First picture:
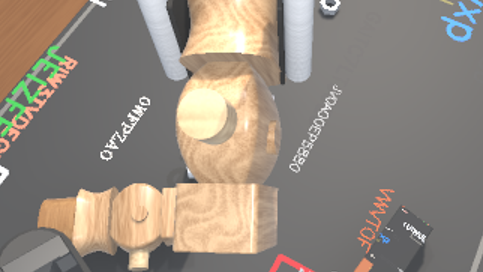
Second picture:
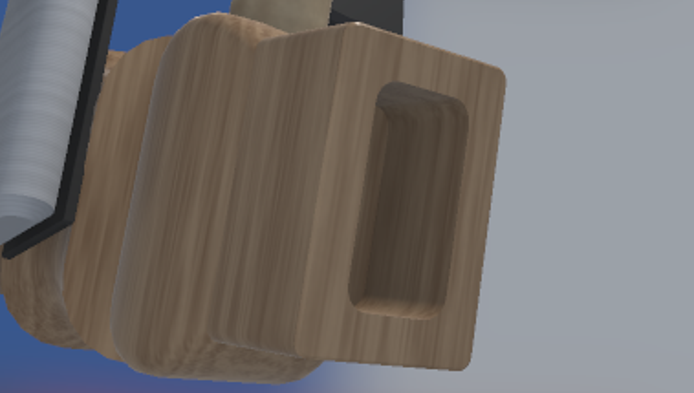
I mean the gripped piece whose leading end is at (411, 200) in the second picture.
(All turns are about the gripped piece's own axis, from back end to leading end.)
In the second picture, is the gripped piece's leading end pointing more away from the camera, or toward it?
toward

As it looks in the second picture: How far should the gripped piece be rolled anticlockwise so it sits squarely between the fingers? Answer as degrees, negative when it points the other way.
-7

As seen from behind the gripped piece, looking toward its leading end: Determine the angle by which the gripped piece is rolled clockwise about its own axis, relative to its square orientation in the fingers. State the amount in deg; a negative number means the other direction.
7
